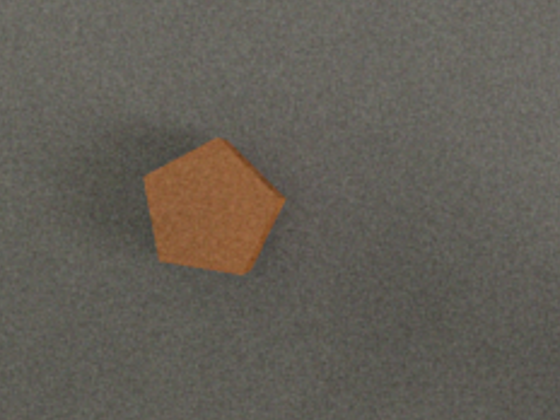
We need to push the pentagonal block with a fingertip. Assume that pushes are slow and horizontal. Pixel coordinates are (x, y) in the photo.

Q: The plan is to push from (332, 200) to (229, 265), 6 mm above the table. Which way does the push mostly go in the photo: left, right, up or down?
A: left

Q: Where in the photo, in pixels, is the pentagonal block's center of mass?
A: (214, 209)

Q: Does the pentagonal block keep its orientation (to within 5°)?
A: No
